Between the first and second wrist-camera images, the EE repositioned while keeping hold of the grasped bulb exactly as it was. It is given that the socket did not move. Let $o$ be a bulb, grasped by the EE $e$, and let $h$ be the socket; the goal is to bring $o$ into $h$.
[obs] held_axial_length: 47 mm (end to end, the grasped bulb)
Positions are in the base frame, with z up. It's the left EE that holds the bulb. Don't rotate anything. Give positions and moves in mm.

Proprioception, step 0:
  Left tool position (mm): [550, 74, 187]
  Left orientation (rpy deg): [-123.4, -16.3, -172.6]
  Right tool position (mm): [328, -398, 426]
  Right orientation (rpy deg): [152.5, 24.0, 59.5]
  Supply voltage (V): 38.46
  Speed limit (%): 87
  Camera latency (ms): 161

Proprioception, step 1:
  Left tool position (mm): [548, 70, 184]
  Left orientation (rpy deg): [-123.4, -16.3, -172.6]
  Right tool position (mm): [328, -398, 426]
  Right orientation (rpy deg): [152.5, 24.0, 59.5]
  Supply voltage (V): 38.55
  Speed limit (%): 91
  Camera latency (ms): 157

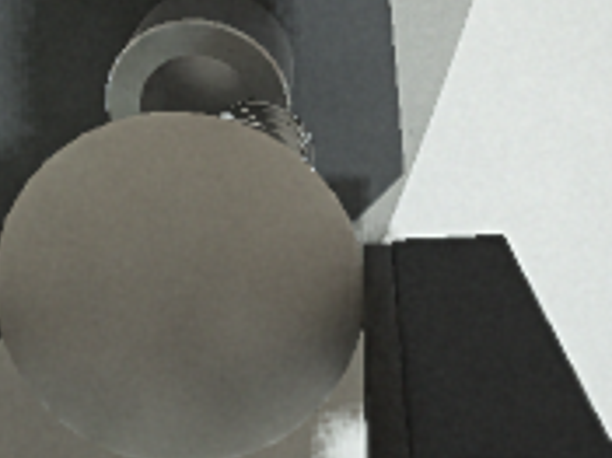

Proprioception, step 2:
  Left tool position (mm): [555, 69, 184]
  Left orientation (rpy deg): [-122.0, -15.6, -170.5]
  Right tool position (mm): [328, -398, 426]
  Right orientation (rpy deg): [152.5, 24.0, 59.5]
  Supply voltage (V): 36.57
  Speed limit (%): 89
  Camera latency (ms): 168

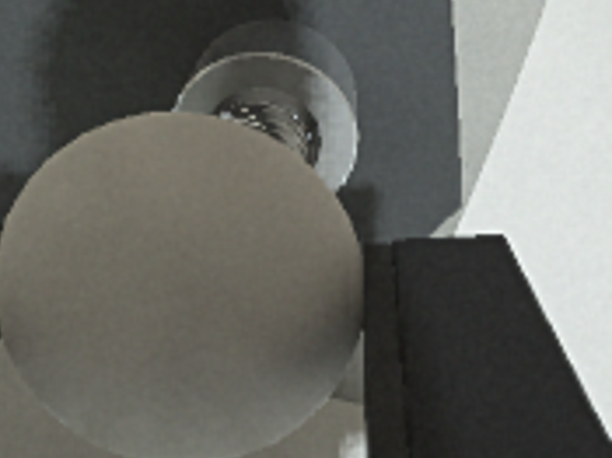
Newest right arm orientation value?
[152.5, 24.0, 59.5]
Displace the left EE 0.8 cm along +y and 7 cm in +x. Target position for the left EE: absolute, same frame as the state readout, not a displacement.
[625, 77, 184]
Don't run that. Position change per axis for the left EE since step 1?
[7, -1, 0]
